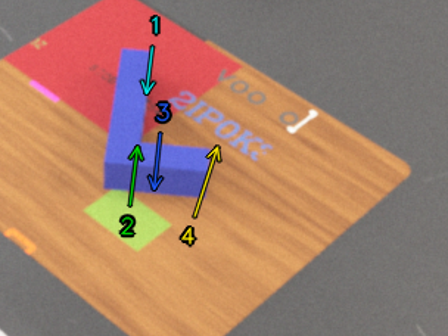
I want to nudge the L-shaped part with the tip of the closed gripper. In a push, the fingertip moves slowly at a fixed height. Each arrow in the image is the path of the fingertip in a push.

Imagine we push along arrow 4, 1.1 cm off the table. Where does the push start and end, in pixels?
From (194, 216) to (217, 147)

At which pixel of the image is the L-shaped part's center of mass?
(140, 132)

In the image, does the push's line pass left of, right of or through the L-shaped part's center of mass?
Right of it

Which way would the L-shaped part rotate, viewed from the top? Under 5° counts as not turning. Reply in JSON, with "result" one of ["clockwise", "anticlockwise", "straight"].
{"result": "anticlockwise"}
